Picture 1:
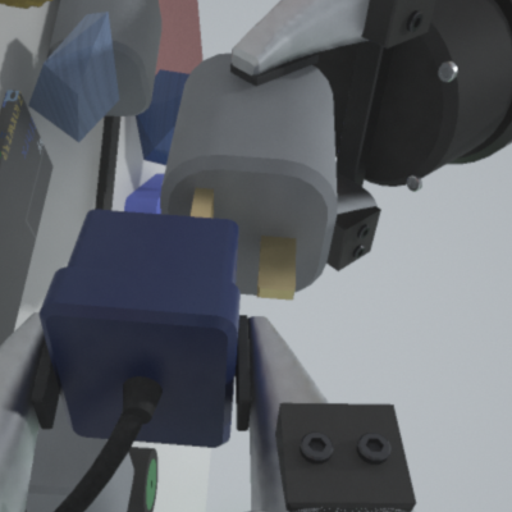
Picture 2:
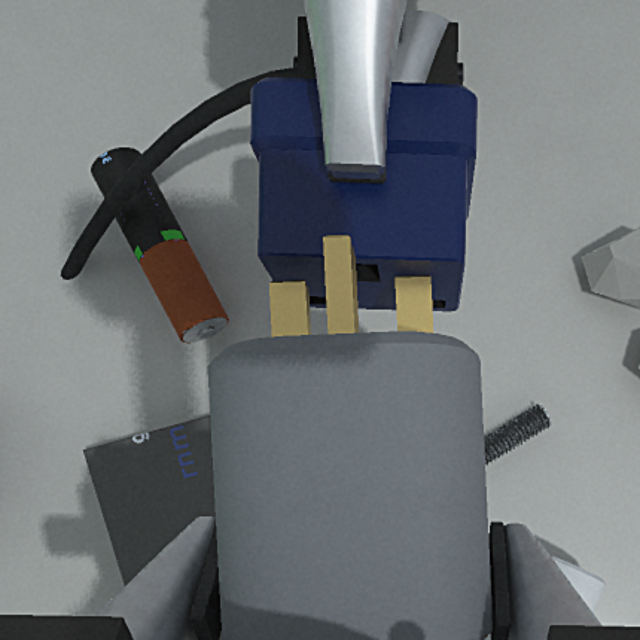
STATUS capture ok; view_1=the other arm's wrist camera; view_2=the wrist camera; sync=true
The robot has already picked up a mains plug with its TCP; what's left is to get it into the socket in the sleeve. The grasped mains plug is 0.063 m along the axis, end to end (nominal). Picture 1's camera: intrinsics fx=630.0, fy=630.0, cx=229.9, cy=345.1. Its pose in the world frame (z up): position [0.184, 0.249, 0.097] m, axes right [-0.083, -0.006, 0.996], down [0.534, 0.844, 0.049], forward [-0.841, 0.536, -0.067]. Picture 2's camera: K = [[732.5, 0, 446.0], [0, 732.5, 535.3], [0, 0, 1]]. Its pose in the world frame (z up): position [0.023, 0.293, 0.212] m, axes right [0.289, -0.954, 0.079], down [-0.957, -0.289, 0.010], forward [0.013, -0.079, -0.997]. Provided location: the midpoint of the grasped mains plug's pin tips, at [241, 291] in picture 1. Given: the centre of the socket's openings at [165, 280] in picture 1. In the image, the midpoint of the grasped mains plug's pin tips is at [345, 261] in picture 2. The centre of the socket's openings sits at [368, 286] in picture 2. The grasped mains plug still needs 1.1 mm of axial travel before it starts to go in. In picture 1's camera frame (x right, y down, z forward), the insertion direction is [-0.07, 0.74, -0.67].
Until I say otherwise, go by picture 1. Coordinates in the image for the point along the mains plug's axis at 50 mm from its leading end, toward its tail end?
[253, 152]

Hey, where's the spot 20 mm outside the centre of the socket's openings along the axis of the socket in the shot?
[177, 223]

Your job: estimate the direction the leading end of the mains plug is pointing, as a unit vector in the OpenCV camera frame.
[-0.08, 0.79, -0.61]

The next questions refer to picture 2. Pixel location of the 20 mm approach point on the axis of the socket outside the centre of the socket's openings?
[365, 393]

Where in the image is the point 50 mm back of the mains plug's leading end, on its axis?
[360, 563]

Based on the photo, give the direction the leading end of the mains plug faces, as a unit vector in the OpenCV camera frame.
[-0.05, -1.00, -0.02]

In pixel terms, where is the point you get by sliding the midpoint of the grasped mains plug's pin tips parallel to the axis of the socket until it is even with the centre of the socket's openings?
[345, 254]

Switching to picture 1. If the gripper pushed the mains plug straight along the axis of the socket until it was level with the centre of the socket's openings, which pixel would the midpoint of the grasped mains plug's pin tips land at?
[240, 295]

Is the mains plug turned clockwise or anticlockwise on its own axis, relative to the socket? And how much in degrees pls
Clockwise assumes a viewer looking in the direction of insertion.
0 deg

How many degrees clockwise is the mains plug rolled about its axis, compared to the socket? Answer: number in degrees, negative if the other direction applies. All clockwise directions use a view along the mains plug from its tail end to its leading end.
0

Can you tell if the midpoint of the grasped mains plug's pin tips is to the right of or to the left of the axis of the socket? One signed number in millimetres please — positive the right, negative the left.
16

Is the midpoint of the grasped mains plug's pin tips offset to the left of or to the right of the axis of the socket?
right

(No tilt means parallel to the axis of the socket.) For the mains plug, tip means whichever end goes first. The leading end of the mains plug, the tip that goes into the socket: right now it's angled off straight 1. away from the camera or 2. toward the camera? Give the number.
1

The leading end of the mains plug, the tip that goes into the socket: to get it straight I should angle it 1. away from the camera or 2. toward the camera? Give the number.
2

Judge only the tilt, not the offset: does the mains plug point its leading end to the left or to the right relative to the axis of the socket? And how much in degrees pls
0 deg

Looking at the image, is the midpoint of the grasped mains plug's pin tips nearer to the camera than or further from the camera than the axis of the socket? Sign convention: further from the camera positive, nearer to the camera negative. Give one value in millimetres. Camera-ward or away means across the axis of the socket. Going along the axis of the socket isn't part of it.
1

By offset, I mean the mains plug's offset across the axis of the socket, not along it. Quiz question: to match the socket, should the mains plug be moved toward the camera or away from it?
Toward it
